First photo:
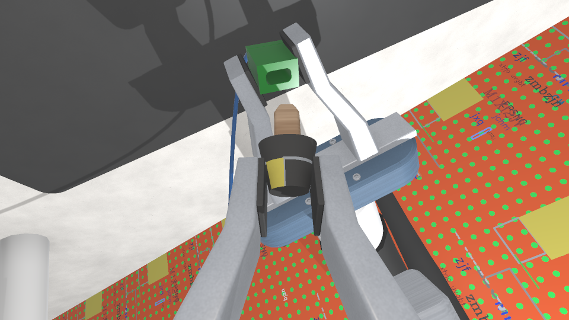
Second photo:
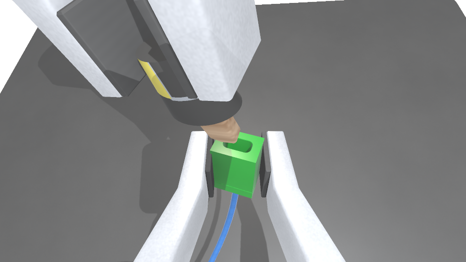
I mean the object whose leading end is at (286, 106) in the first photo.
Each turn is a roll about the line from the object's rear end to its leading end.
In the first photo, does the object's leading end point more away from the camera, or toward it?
Away
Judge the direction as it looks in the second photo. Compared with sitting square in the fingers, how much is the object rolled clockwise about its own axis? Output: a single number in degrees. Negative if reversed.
0
